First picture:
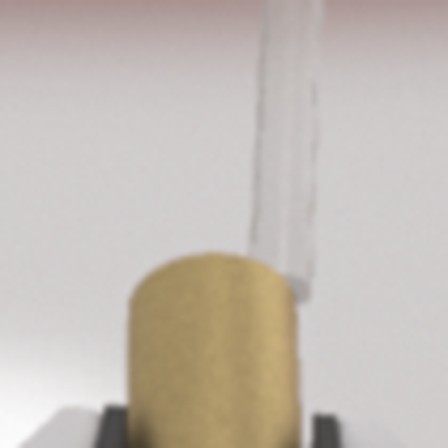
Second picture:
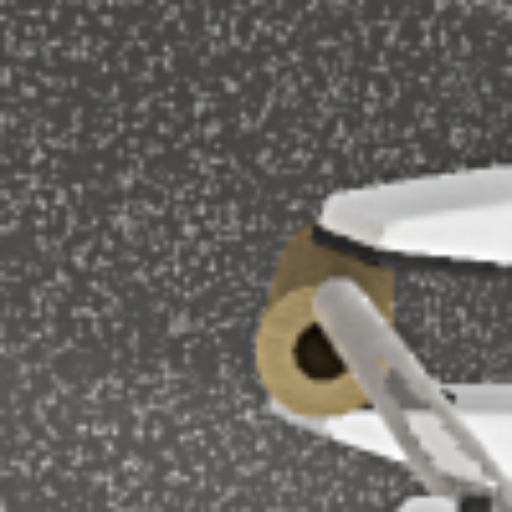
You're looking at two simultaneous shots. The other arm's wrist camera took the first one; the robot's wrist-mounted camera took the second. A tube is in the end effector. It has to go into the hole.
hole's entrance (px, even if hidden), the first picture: (211, 310)
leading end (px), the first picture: (279, 292)
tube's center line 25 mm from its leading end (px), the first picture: (291, 25)
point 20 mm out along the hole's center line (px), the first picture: (209, 118)
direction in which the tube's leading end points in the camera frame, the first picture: [-0.10, 0.89, -0.45]
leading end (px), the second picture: (338, 304)
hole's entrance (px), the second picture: (323, 352)
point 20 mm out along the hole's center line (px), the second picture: (315, 405)
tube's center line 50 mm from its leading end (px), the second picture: (434, 439)
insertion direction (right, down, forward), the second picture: [0.06, -0.34, 0.94]
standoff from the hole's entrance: 1.8 mm
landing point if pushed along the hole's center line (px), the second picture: (338, 300)
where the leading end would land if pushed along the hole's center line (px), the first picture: (280, 310)
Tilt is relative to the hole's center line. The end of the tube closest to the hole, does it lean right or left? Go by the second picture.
It leans left.
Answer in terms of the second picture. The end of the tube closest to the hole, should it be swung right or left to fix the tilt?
It should be swung right.
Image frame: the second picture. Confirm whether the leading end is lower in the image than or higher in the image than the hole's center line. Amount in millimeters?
higher, 4.7 mm
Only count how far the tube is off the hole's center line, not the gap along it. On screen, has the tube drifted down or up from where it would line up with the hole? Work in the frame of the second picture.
Up
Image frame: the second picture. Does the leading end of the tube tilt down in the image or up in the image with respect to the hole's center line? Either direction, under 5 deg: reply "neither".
neither
